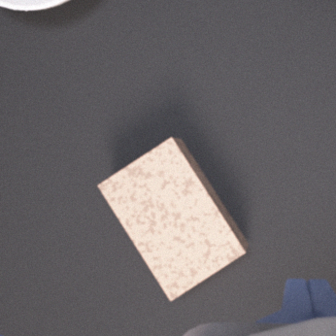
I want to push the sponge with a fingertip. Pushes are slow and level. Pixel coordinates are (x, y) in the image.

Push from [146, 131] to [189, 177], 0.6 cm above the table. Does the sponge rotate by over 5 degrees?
Yes.
